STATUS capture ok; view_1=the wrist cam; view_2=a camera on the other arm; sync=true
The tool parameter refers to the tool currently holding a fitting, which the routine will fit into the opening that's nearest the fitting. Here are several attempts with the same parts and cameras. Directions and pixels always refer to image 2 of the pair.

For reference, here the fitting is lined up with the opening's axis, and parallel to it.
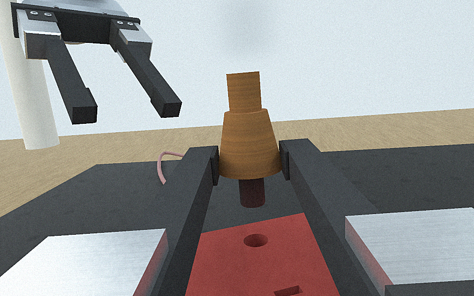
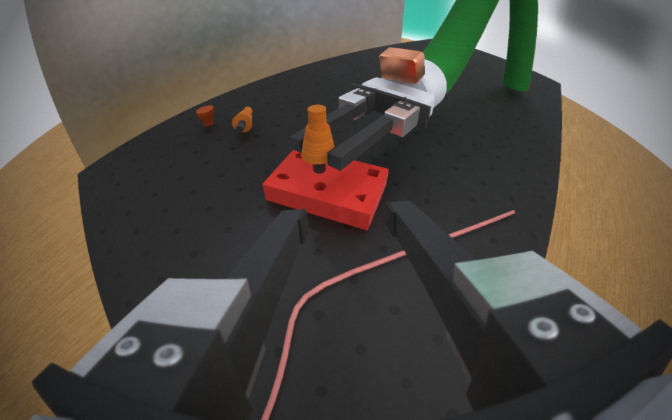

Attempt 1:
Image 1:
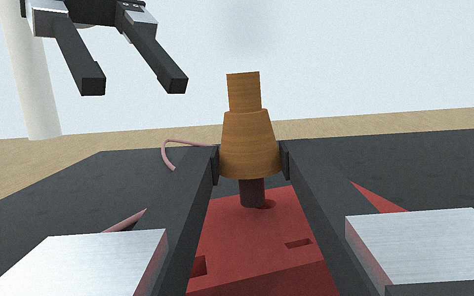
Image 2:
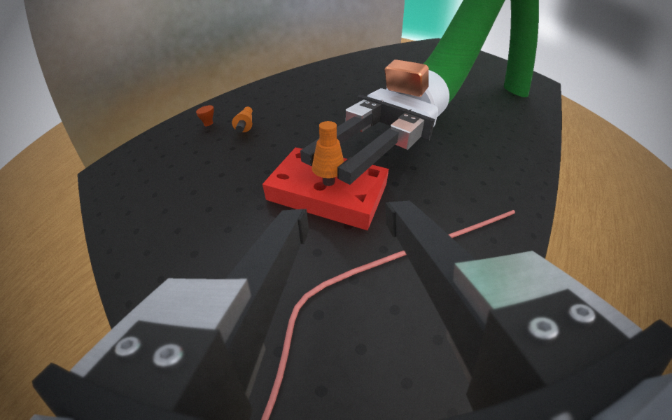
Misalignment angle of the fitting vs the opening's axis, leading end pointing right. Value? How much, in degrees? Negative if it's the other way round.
0
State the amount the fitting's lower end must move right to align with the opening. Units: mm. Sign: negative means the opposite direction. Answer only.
-7.3
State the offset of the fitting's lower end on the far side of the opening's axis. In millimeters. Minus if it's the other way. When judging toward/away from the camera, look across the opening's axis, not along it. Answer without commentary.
1.1
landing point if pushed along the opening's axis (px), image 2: [328, 185]

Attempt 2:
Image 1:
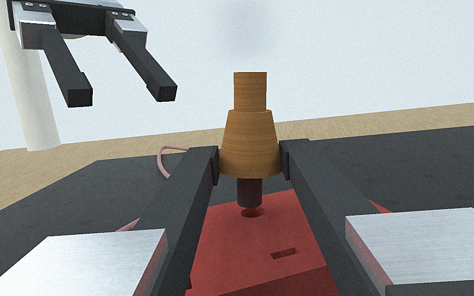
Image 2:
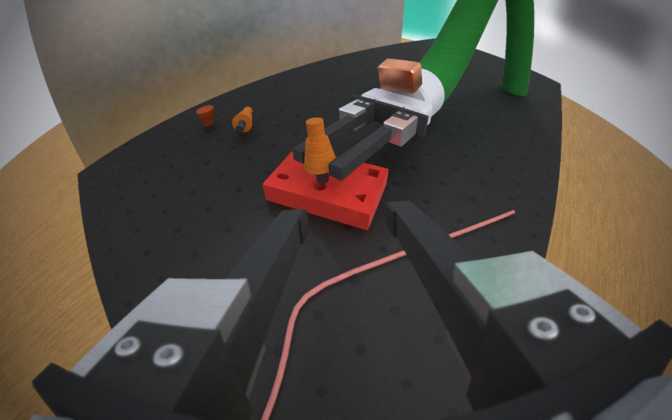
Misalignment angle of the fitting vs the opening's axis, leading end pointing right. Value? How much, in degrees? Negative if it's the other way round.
5
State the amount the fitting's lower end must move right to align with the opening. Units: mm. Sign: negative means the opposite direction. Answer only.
-2.4
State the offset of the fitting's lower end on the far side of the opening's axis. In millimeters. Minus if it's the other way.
1.3
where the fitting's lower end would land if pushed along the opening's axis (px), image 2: [323, 185]

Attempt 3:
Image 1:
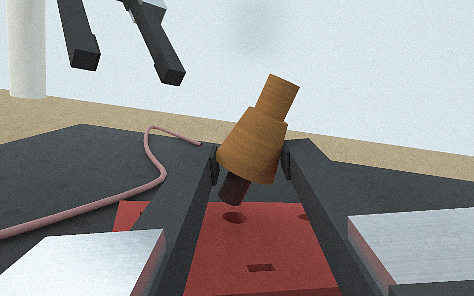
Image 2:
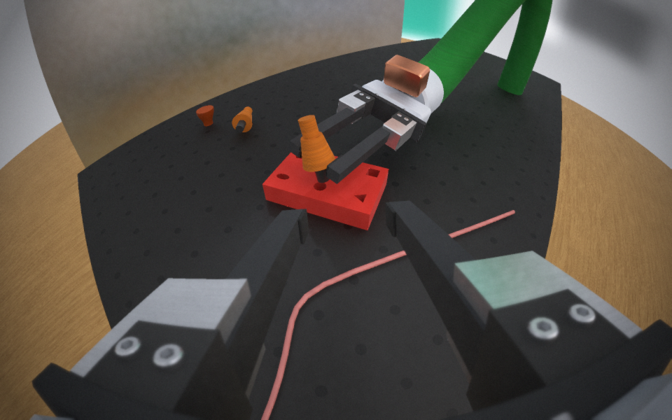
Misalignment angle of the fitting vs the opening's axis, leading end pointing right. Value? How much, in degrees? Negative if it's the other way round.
12
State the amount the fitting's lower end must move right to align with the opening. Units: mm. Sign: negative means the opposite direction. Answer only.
-3.3
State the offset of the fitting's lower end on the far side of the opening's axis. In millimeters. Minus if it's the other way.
-1.6
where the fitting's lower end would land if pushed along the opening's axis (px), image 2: [324, 187]

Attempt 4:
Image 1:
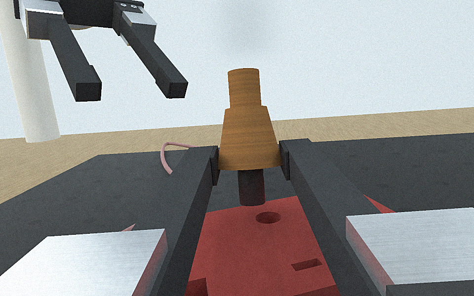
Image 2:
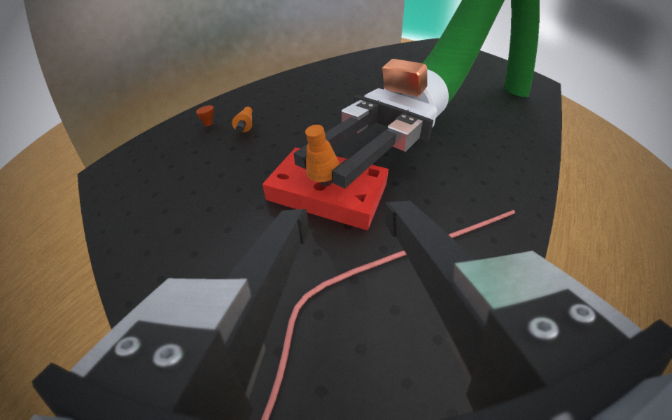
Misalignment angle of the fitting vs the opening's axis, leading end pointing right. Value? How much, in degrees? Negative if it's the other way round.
8
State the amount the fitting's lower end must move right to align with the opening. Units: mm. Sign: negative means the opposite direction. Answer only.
-5.1
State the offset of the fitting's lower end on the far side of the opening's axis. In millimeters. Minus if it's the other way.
-3.2
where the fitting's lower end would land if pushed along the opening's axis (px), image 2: [326, 188]

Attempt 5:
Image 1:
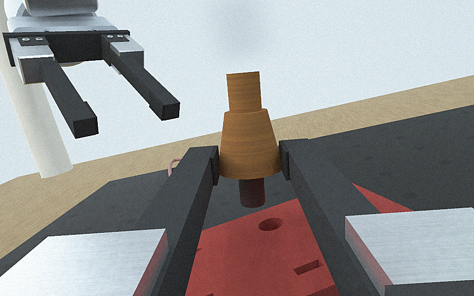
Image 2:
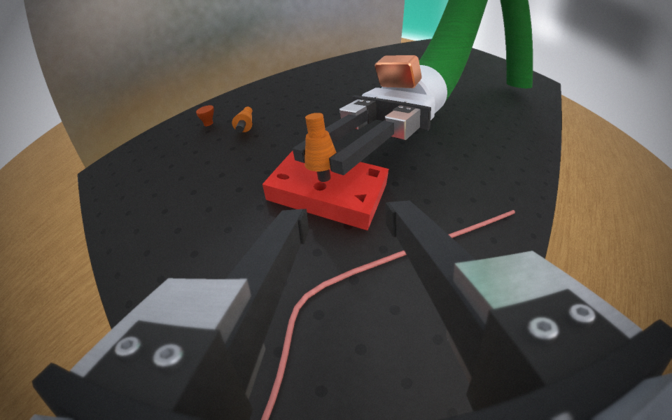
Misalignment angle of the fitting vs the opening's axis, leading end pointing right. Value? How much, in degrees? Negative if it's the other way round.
6
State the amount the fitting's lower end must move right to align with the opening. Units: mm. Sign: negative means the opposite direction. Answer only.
-3.8
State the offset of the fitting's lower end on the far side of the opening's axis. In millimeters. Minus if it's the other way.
-3.4
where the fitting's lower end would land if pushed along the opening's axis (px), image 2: [324, 188]
